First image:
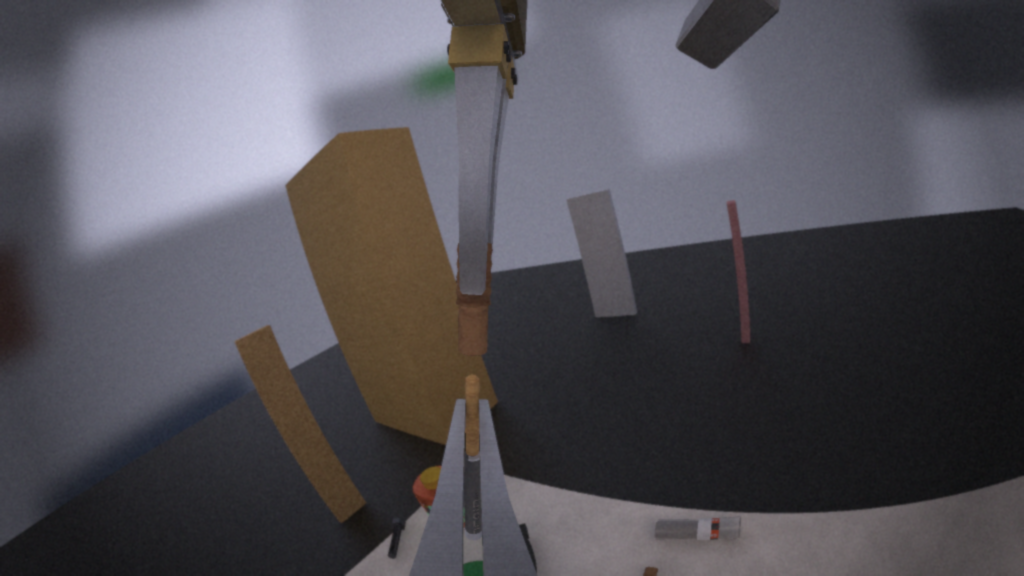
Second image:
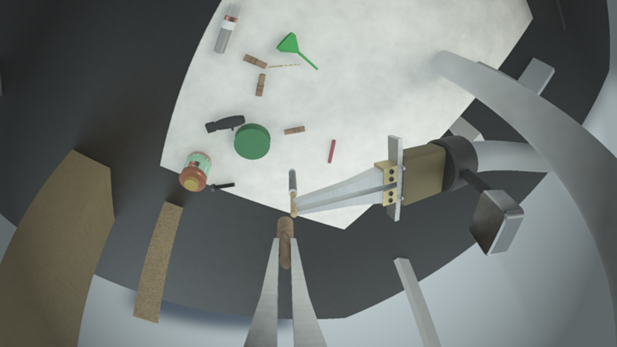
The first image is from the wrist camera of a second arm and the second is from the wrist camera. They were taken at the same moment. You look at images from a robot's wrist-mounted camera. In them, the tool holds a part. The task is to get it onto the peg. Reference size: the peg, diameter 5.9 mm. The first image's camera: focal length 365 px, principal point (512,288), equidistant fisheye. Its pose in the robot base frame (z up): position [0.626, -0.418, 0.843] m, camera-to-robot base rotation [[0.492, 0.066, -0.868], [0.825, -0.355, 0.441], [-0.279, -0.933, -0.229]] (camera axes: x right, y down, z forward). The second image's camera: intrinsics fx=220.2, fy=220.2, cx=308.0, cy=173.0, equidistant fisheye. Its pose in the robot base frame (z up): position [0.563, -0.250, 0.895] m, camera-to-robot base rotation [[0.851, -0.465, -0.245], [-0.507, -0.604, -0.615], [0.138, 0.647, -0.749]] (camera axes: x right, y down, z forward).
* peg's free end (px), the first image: (472,376)
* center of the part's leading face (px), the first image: (472,350)
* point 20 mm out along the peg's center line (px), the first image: (473,331)
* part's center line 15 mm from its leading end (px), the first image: (473,317)
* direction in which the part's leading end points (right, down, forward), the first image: [-0.04, 0.98, 0.19]
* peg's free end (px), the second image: (293,215)
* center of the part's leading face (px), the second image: (285,222)
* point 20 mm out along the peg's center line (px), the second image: (294,229)
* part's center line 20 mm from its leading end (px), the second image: (285,237)
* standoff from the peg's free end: 0.0087 m
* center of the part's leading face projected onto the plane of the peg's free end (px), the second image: (285,216)
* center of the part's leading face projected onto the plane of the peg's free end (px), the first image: (472,369)

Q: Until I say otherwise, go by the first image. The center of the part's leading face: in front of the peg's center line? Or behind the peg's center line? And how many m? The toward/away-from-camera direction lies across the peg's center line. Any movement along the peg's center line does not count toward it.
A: 0.0073 m behind

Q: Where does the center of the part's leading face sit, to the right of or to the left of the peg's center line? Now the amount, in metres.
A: 0.0000 m
